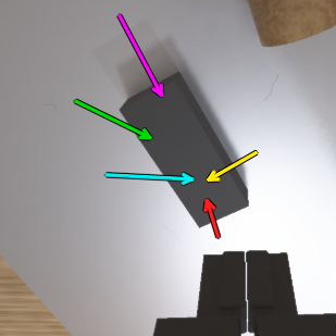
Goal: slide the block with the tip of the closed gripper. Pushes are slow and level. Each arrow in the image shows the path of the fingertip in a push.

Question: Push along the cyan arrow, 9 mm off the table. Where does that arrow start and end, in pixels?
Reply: From (106, 174) to (191, 179)

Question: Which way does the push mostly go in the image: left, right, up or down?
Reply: right

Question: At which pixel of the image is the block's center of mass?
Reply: (189, 153)

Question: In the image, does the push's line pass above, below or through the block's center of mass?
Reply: Below it

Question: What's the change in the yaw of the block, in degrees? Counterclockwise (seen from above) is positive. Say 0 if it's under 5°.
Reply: 30
